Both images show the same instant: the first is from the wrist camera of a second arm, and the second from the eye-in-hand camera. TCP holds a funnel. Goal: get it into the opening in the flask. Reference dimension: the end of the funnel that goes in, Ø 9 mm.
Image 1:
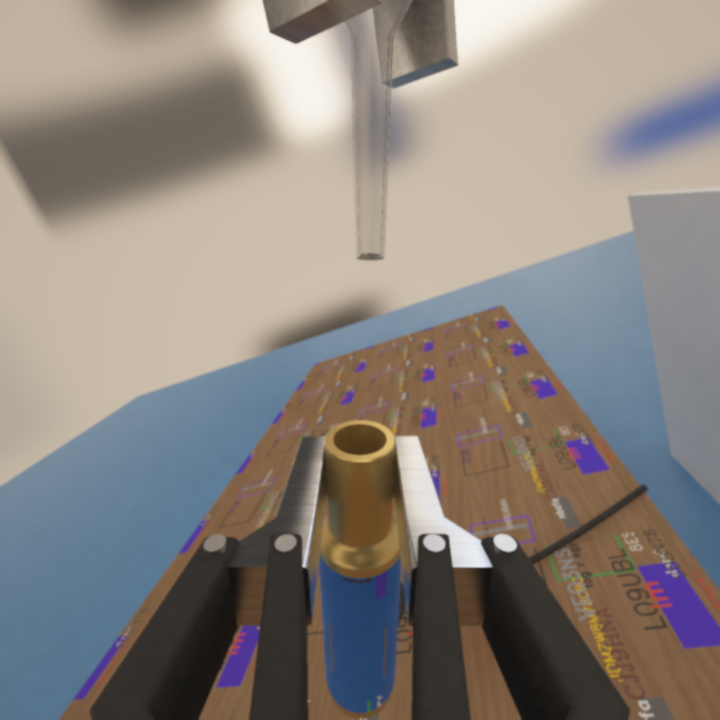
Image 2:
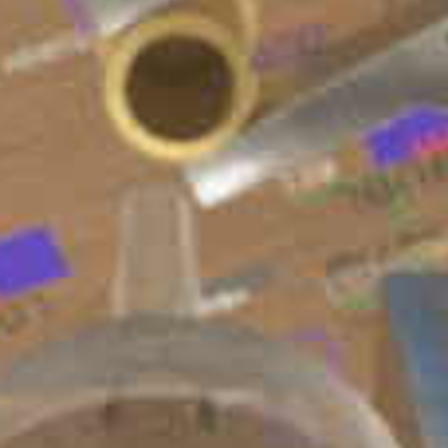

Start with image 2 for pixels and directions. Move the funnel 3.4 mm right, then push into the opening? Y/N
Yes. It's already straight, so go ahead.
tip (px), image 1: [370, 258]
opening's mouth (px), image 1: [359, 438]
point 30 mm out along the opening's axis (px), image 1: [359, 347]
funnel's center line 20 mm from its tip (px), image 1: [370, 172]
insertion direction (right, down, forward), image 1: [0.00, 0.92, 0.40]
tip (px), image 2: [156, 213]
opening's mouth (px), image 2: [179, 88]
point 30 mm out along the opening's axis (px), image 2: [184, 155]
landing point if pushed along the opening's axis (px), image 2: [155, 81]
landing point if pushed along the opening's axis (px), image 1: [368, 434]
